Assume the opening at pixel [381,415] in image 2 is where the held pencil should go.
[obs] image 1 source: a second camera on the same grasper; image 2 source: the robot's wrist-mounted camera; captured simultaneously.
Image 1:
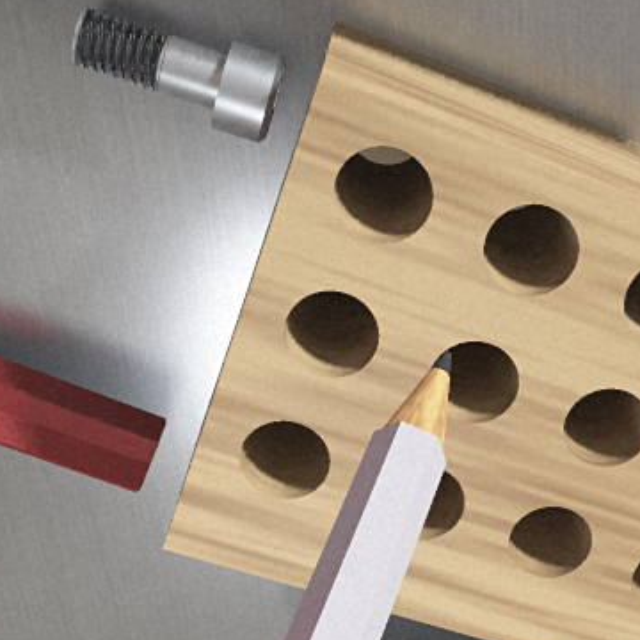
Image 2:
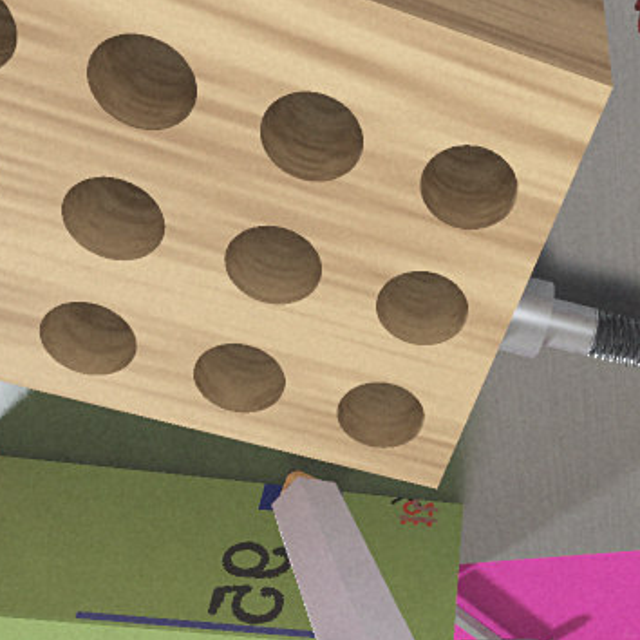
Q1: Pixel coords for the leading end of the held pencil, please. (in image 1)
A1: [447, 353]

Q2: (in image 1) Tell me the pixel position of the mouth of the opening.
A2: [383, 195]

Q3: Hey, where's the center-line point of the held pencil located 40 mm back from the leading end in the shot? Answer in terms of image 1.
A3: [346, 606]

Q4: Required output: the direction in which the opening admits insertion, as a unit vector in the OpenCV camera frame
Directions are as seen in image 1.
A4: [-0.08, -0.47, 0.88]

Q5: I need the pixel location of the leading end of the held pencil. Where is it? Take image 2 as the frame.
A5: [293, 472]

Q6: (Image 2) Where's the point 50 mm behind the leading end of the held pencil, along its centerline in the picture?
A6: [352, 614]

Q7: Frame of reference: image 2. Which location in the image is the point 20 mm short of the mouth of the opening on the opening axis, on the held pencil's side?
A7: [367, 498]

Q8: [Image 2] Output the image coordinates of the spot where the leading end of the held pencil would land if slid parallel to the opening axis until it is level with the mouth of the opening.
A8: [320, 355]

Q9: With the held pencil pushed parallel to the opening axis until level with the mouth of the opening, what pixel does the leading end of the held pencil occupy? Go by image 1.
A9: [441, 279]

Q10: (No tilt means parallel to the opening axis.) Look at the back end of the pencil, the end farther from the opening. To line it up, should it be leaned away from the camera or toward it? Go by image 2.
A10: Away

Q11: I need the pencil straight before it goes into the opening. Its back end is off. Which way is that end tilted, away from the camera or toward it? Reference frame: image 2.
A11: Toward the camera.

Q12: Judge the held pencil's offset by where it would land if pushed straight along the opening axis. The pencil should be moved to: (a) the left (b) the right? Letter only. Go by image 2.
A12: b

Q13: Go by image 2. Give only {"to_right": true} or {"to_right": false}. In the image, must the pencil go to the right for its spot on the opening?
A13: {"to_right": true}

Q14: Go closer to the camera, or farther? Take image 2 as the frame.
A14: Farther.

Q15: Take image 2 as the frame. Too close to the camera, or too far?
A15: Too close.
